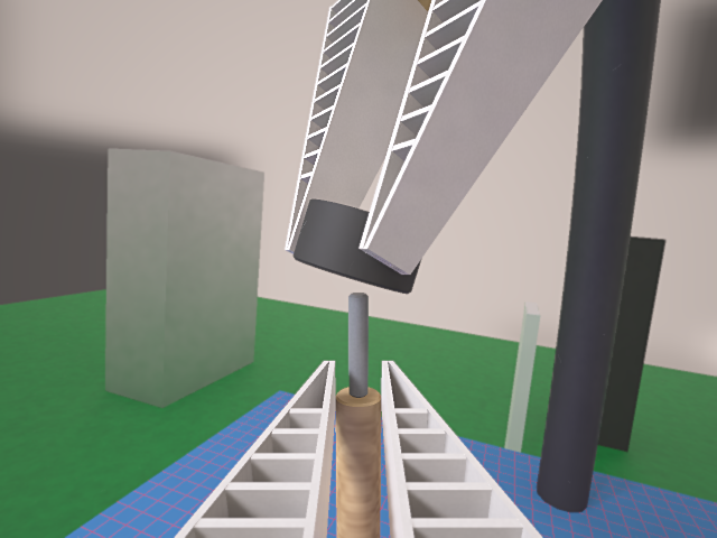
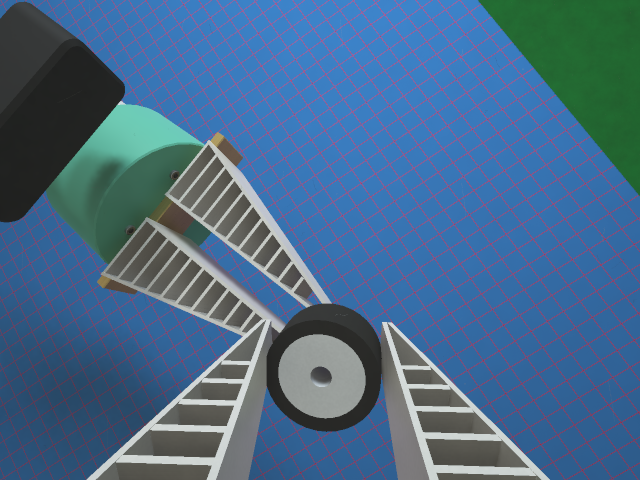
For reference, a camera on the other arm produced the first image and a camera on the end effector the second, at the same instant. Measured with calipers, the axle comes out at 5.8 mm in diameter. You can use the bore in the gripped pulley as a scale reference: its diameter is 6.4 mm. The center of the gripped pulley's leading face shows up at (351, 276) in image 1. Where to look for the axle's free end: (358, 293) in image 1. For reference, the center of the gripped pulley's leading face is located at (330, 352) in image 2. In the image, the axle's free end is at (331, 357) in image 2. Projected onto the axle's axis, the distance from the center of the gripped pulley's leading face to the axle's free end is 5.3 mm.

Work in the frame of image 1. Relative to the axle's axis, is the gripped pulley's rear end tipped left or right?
right

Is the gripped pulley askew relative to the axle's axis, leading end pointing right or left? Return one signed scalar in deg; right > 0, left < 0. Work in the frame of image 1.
-17

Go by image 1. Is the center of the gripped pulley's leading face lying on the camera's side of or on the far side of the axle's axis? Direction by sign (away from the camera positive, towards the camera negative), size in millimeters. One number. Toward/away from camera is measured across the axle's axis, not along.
-2

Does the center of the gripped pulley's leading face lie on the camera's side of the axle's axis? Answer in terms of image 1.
yes

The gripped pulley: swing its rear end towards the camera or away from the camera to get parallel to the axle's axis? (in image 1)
towards

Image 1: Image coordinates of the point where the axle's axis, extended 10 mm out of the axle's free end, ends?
(358, 259)

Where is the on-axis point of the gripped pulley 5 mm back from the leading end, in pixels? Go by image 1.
(356, 259)

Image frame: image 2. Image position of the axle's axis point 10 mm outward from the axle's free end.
(329, 362)

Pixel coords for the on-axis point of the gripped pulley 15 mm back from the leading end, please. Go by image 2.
(322, 373)

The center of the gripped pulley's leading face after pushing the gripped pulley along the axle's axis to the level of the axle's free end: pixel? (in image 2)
(331, 350)

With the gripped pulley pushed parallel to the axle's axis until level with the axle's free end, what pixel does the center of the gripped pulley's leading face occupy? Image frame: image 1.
(351, 294)

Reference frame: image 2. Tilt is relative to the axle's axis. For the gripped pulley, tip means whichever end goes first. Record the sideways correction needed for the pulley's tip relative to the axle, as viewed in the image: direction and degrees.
Left, 5°
